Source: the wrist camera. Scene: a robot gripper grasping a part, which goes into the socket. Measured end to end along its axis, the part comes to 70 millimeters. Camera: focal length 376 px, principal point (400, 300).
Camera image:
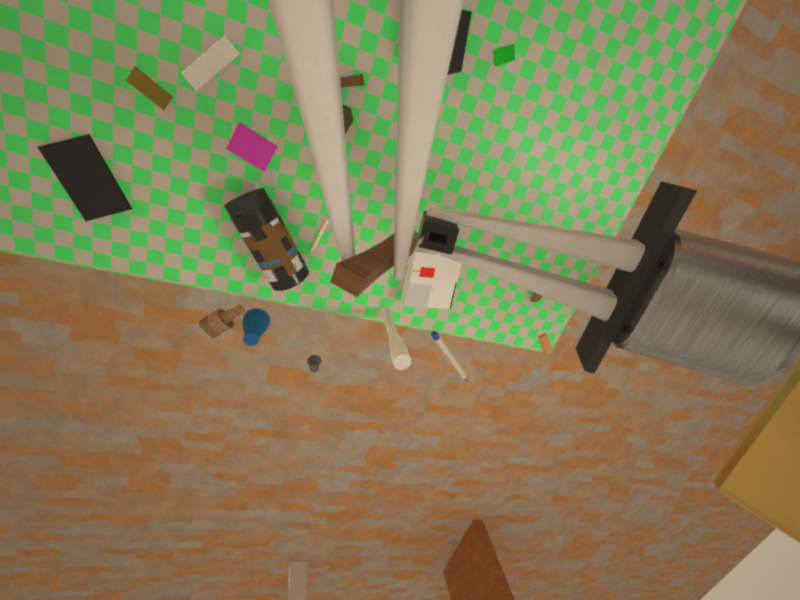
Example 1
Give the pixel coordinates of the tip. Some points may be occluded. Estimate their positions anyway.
(416, 235)
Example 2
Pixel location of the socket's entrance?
(438, 238)
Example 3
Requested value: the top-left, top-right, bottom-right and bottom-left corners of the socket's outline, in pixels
(430, 231), (448, 235), (445, 244), (428, 240)
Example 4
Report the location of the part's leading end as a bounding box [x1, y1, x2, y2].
[407, 228, 424, 242]
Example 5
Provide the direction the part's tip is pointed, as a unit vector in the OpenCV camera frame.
[0.36, -0.36, 0.86]
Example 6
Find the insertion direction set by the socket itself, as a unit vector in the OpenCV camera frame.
[0.05, -0.43, 0.90]
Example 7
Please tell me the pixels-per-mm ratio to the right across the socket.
2.0
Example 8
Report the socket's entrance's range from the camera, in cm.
19.1 cm
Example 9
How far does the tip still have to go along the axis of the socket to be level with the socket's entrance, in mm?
5.6 mm
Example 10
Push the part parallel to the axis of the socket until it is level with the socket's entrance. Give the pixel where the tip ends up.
(416, 232)
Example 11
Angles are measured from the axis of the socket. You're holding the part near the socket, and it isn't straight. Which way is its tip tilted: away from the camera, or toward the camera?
away
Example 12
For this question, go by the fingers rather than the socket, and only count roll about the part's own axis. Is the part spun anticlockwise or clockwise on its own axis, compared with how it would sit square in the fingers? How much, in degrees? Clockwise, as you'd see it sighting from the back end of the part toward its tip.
Clockwise, 23°
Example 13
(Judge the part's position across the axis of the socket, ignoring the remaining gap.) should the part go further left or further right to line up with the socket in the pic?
further right
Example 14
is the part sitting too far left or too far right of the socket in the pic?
too far left
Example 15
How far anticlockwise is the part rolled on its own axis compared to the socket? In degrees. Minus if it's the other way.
-10
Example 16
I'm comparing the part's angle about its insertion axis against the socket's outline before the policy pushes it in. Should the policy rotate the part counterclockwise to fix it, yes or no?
Yes.
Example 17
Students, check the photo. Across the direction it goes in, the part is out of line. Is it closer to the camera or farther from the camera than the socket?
Closer
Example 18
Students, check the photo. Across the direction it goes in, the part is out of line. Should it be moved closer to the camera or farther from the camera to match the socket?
Farther
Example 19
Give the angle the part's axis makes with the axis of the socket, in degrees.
18°
